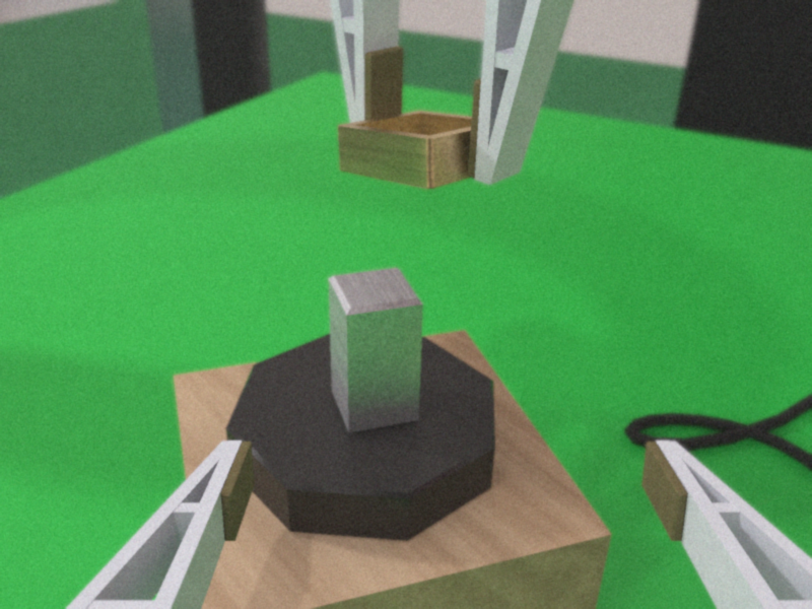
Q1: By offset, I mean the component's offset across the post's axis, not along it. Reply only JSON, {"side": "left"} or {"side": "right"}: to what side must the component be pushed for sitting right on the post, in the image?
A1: {"side": "left"}
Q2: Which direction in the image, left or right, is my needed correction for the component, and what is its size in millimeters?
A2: Left, 12 mm
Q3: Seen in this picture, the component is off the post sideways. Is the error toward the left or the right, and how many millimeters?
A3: Toward the right, 12 mm
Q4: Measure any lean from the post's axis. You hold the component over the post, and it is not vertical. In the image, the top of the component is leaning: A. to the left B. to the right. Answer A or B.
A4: A
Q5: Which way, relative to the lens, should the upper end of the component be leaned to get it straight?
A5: Toward the lens
